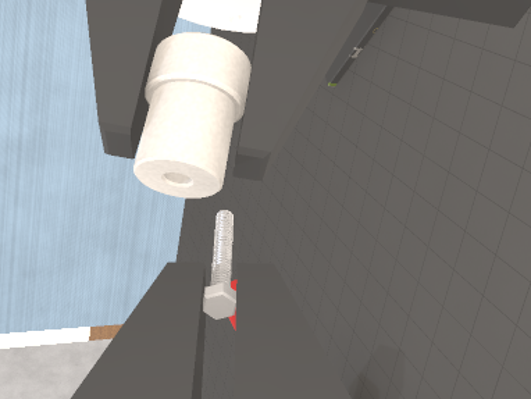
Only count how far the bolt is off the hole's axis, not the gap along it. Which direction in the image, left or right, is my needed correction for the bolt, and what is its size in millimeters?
Left, 8.8 mm
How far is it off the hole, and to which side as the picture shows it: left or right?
8.8 mm to the right
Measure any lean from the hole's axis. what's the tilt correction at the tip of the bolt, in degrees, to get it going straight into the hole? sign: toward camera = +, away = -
+32°
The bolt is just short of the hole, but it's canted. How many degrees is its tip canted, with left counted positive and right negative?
+2°
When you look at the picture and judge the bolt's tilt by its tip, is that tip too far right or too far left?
The tip is too far left.
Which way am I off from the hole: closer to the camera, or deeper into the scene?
Deeper into the scene.
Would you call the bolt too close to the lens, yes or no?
No
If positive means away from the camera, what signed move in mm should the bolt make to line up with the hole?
-7.3 mm
